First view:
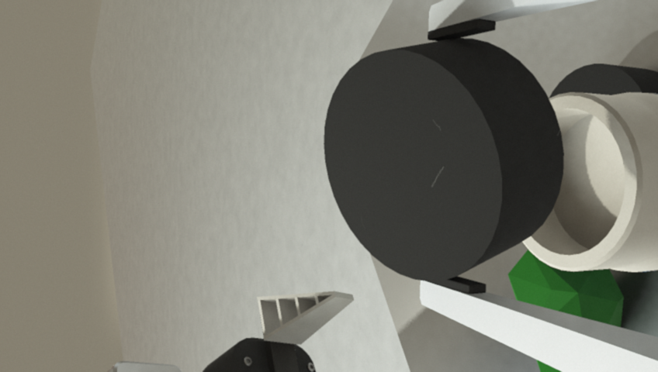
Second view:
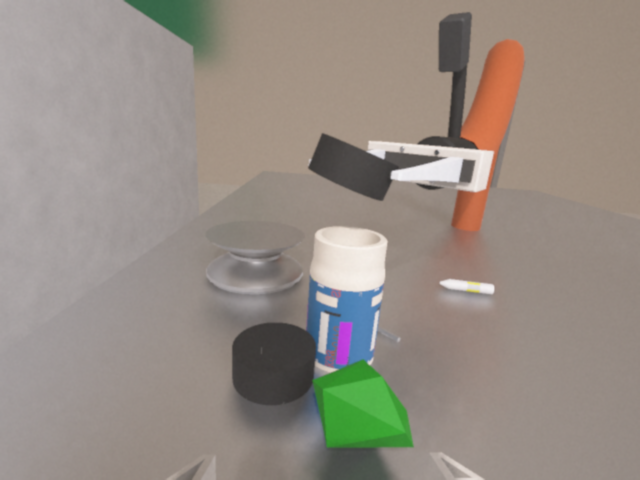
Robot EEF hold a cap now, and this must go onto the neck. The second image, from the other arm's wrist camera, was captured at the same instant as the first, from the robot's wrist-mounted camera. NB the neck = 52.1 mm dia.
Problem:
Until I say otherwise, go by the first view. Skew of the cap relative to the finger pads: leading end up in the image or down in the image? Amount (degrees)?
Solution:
Up, 14°
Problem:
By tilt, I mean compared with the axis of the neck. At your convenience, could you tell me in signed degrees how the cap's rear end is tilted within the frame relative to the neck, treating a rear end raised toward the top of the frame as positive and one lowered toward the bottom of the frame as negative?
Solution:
-14°
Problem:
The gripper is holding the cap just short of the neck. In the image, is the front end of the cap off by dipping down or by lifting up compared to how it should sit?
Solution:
up
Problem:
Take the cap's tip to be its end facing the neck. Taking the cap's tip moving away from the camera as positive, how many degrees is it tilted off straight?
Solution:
13°
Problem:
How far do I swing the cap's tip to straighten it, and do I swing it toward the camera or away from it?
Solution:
13°, toward the camera
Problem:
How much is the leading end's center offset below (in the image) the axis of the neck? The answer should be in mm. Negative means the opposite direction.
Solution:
-9.0
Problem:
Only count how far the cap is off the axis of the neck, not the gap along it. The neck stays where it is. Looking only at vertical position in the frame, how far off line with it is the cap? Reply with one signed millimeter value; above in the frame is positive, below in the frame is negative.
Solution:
+9.0 mm
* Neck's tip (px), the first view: (563, 181)
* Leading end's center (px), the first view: (466, 147)
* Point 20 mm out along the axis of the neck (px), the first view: (510, 181)
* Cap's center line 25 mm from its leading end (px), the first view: (402, 168)
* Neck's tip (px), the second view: (351, 235)
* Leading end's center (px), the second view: (345, 184)
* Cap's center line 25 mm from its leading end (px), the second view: (360, 150)
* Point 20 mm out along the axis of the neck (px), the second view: (353, 208)
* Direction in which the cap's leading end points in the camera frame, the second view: [-0.39, 0.89, 0.25]
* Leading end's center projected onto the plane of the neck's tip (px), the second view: (340, 233)
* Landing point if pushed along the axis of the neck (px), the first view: (564, 150)
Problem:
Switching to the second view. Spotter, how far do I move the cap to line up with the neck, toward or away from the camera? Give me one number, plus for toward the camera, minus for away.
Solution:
+5.0 mm
